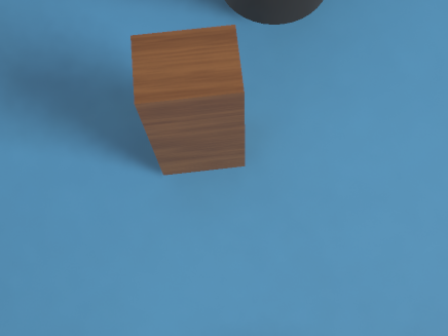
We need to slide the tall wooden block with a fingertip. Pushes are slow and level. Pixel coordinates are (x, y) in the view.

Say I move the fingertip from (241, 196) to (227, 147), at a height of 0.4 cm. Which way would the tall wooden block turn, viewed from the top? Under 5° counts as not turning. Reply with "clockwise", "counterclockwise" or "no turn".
counterclockwise
